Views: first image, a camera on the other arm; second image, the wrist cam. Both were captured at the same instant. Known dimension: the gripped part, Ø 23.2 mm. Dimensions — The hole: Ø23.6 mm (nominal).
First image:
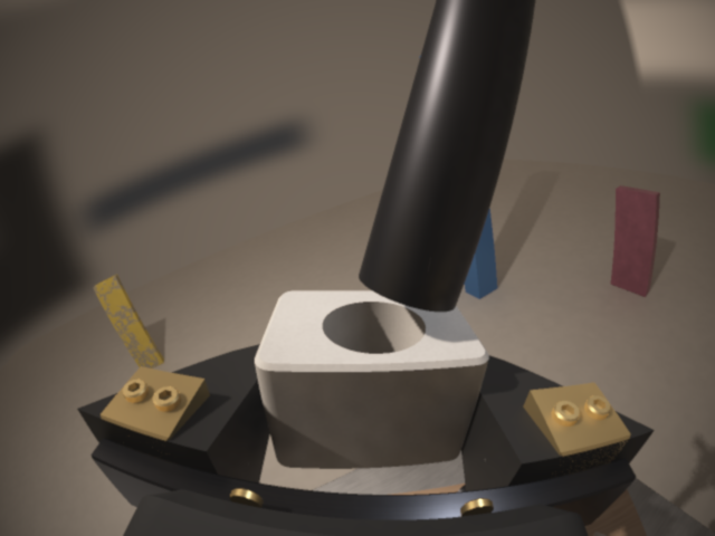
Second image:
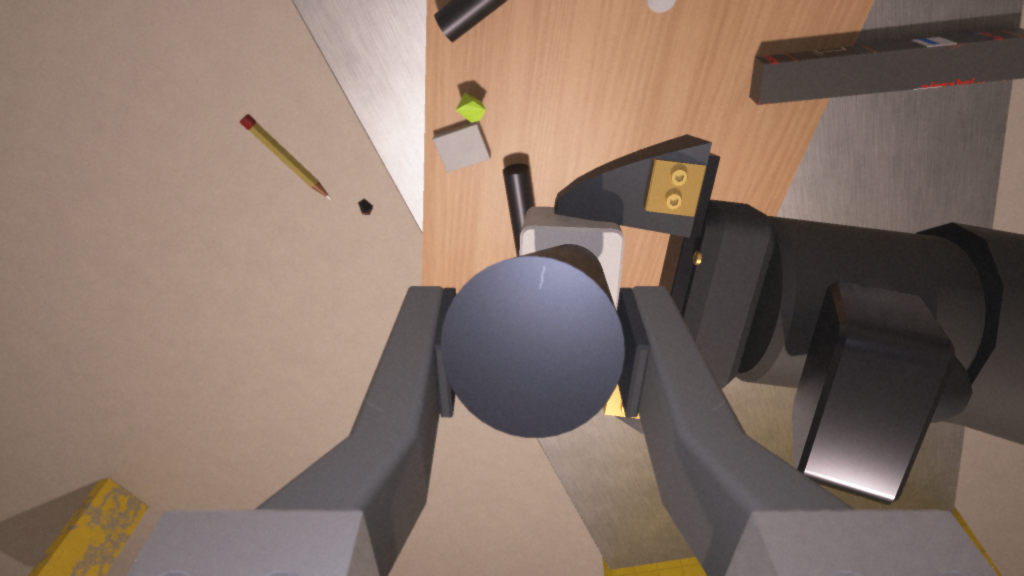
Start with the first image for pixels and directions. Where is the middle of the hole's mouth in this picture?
x=374, y=324

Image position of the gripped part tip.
x=407, y=289

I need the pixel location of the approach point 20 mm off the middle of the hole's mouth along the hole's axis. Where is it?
x=377, y=238

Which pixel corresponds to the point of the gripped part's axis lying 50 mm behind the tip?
x=469, y=77

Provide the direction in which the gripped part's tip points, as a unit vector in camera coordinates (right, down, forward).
[-0.26, 0.93, 0.26]

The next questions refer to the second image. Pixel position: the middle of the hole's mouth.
x=574, y=292

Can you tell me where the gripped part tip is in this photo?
x=569, y=278

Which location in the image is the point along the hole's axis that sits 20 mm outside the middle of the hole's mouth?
x=575, y=314

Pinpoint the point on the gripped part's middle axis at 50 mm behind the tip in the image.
x=560, y=294

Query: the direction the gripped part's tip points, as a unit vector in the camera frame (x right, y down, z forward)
[0.15, -0.09, 0.98]

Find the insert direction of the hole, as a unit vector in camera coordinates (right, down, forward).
[0.09, -0.35, 0.93]

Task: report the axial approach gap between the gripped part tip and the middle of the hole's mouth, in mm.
8 mm

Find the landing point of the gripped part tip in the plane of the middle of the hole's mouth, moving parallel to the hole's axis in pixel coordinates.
x=568, y=271

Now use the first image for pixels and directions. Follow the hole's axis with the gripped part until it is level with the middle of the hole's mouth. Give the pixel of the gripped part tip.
x=405, y=318

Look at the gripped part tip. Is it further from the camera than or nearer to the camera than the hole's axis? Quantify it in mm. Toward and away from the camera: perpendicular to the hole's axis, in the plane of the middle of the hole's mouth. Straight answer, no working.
further, 4 mm

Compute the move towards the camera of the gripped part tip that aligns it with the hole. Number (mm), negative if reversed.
4

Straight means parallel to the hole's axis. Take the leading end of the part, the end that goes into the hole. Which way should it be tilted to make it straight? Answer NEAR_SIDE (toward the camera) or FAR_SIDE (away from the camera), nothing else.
FAR_SIDE

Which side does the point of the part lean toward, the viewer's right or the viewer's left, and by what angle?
The viewer's left, 14°

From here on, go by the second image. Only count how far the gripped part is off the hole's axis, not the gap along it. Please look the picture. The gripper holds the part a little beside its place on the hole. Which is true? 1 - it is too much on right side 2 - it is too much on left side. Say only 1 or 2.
2

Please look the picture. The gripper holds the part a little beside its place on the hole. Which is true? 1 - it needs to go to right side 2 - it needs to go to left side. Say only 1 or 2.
1
